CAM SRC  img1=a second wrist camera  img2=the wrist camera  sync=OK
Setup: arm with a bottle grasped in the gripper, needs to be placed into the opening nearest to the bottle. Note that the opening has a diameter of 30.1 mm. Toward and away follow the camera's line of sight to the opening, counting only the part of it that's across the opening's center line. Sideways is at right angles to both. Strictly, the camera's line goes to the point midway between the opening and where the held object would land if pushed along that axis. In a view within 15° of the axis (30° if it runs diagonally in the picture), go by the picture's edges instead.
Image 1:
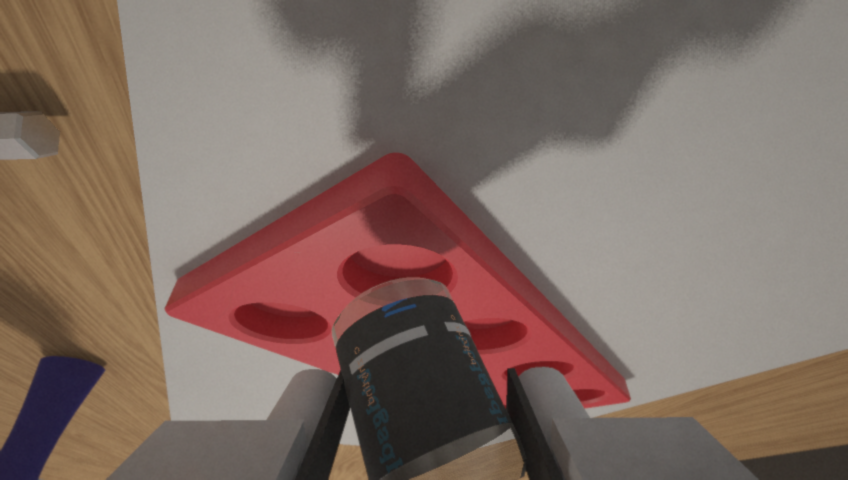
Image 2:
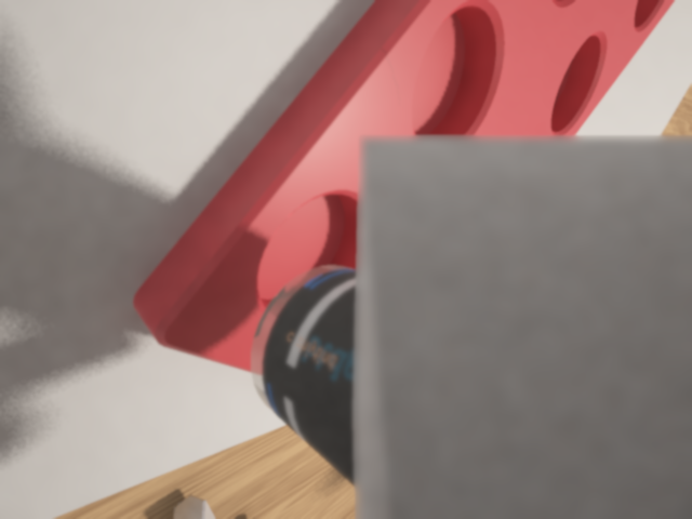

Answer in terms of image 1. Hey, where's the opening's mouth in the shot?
[397, 279]
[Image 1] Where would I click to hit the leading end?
[390, 308]
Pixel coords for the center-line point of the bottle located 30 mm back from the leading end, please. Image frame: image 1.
[443, 453]
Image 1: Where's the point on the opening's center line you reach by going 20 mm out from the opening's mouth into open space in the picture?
[394, 351]
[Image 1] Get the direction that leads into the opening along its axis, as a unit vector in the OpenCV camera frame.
[0.00, -0.80, 0.60]
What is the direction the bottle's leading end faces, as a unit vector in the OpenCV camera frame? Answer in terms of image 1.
[-0.36, -0.75, 0.56]
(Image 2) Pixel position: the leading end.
[317, 339]
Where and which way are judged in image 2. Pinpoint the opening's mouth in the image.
[323, 263]
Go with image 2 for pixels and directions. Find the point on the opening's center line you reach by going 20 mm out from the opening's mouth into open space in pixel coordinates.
[392, 314]
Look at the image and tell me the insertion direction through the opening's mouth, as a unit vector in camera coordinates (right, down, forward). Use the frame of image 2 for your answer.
[-0.66, -0.46, 0.59]
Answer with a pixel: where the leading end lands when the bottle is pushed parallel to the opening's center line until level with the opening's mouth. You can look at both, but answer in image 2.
[267, 293]
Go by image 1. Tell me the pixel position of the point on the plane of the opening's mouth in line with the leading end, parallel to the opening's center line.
[393, 250]
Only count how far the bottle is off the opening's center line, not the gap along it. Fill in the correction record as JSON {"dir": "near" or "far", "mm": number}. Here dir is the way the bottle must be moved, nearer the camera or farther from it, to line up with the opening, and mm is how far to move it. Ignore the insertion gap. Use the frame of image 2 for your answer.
{"dir": "far", "mm": 7.3}
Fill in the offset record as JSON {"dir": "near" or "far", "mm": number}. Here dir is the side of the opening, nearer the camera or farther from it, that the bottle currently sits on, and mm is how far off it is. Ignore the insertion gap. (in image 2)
{"dir": "near", "mm": 7.3}
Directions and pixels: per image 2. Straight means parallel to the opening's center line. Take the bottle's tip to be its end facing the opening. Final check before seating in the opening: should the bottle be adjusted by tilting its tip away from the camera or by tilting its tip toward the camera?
It should be adjusted by tilting its tip 18° toward the camera.
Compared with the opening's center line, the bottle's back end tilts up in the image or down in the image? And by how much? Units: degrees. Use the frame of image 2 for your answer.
Up, 11°
